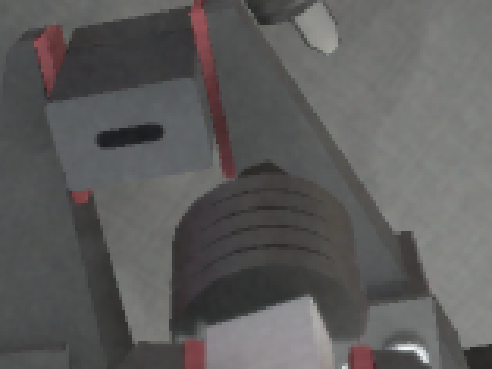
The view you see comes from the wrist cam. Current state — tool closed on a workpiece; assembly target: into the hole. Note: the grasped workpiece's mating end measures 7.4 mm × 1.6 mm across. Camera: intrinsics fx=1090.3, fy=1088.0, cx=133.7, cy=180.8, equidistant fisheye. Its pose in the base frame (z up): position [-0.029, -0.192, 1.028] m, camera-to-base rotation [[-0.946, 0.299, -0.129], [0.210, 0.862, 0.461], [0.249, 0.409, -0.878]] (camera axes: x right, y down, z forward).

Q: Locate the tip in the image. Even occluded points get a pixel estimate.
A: (257, 167)
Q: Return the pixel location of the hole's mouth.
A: (129, 136)
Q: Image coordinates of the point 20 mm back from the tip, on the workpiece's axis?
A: (266, 284)
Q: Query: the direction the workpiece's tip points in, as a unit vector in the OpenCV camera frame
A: [0.05, -0.55, 0.83]
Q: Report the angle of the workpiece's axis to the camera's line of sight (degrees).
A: 33
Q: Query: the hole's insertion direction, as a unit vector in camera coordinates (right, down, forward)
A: [0.08, -0.48, 0.87]
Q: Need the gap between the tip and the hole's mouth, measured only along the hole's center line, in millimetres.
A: 8.5
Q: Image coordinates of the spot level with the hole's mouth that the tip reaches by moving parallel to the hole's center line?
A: (256, 132)
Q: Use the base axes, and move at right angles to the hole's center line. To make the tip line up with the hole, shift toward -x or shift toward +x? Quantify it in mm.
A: 13.6 mm +x
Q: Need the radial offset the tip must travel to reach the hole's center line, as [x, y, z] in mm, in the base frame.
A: [13.6, -2.0, -4.8]
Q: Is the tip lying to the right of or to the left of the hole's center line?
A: Right
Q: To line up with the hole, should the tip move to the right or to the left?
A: Left
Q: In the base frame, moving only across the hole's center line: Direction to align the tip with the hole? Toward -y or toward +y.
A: -y
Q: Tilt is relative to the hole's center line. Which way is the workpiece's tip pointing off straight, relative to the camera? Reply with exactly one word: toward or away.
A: toward
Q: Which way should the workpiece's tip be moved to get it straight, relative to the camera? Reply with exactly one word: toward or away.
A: away
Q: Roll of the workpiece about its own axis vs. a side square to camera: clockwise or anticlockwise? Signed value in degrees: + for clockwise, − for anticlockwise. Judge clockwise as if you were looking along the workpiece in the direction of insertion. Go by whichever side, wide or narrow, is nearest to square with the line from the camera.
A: -17
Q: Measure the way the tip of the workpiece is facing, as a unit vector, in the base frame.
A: [-0.32, -0.08, -0.94]
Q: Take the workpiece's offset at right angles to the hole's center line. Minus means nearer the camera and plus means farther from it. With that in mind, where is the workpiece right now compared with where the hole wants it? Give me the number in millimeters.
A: -1.7 mm
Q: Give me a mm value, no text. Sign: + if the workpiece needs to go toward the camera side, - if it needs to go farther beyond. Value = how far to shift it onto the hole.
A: -1.7
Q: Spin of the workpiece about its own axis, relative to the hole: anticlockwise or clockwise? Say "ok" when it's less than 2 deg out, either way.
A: Anticlockwise
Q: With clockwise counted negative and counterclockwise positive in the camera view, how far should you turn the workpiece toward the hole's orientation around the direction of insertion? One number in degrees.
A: -11°
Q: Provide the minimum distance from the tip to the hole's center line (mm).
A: 14.6
